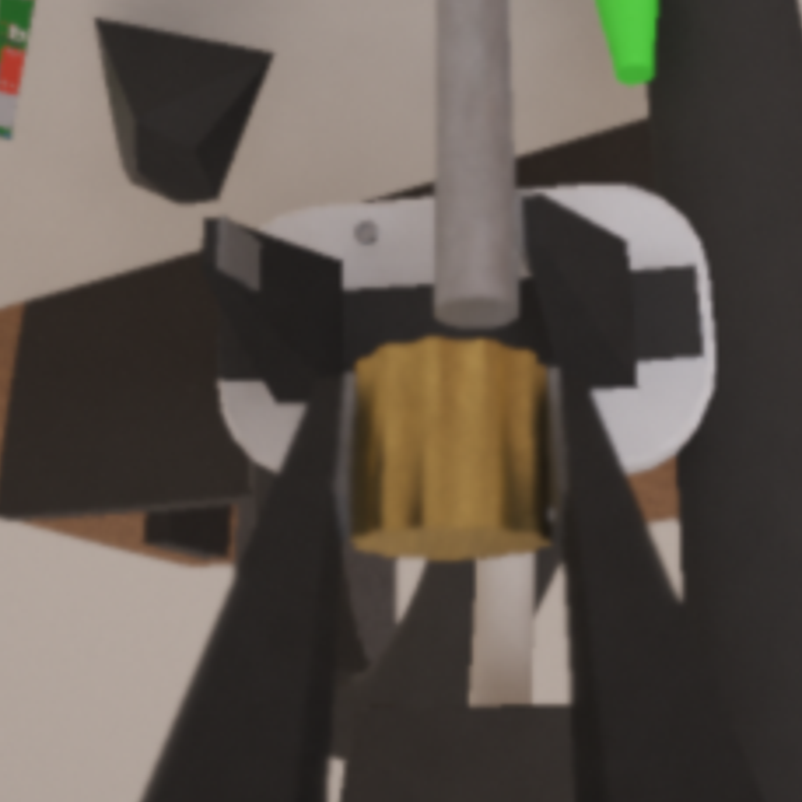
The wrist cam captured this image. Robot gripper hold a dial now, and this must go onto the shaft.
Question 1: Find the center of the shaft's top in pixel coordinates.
(476, 312)

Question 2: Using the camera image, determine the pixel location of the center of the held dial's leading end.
(450, 371)

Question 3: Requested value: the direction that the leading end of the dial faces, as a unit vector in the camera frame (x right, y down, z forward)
[0.00, -0.86, 0.51]

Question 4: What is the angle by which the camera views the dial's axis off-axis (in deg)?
71

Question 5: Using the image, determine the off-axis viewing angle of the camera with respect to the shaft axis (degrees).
68

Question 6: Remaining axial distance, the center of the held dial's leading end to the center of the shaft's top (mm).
6.5 mm

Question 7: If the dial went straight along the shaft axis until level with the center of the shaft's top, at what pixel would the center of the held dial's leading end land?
(450, 310)

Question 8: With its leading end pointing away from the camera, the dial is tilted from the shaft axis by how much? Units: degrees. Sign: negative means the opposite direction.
0

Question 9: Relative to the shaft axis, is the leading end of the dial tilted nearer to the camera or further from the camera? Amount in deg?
0 deg

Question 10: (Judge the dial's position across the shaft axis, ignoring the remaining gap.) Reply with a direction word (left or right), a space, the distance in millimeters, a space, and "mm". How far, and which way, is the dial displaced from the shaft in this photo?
left 2.6 mm

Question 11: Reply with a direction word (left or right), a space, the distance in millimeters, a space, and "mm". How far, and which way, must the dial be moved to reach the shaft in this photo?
right 2.6 mm
